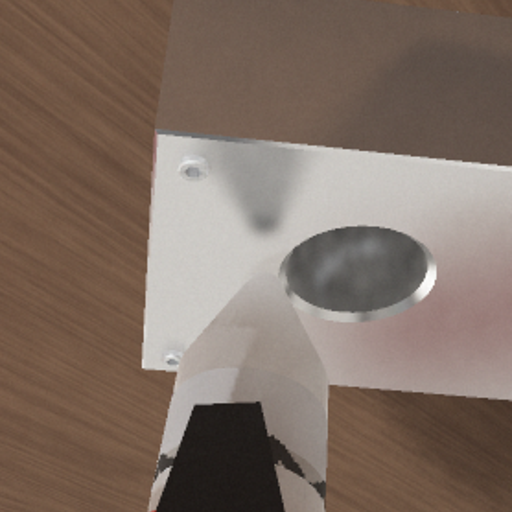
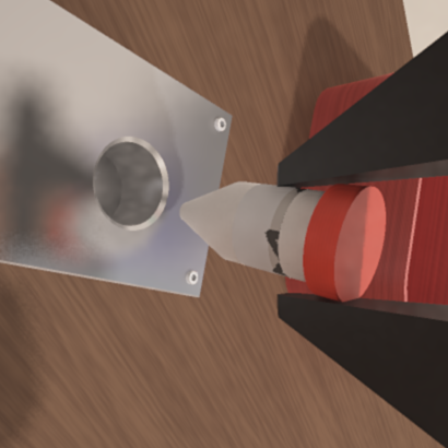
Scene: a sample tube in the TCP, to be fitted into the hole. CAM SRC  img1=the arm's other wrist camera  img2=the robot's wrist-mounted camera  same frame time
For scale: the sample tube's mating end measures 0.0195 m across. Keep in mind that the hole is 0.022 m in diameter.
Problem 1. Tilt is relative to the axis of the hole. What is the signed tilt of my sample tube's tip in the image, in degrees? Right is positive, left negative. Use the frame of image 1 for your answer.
4°
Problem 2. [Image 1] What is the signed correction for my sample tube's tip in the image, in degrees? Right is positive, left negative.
-4°
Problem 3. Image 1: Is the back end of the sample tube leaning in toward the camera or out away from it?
toward
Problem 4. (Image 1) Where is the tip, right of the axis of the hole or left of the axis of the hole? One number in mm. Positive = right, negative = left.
-13.8
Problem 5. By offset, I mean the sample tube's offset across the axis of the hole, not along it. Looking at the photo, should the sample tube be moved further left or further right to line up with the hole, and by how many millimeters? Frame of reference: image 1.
Further right, 13.8 mm
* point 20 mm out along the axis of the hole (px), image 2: (185, 179)
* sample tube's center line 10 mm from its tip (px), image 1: (258, 335)
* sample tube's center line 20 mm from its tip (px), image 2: (245, 223)
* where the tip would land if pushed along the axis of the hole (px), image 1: (264, 254)
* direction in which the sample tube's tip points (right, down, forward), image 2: [-0.70, -0.19, 0.69]
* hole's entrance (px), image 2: (133, 183)
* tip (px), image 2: (185, 211)
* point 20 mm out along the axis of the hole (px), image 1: (366, 392)
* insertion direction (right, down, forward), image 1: [0.03, -0.74, 0.67]
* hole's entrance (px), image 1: (356, 277)
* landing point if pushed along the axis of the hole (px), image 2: (172, 211)
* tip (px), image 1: (264, 283)
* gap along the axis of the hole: 5.6 mm
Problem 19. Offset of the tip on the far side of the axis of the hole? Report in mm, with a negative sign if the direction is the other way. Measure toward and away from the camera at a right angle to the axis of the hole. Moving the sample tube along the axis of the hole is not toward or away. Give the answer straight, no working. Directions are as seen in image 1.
-6.5
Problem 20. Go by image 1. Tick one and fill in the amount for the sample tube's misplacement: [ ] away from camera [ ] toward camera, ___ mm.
Toward camera, 6.5 mm
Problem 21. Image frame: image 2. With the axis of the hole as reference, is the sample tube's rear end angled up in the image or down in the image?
down
